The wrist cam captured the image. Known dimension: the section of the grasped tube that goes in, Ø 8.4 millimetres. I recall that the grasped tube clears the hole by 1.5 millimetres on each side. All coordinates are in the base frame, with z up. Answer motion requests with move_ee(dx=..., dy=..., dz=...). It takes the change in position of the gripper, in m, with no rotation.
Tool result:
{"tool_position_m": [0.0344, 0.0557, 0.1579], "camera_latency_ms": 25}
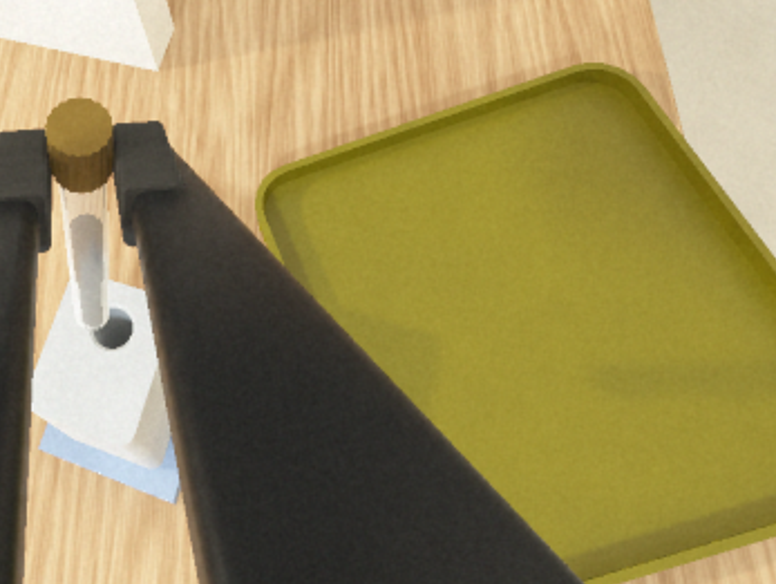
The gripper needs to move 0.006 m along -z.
move_ee(dx=0.0000, dy=0.0000, dz=-0.0060)
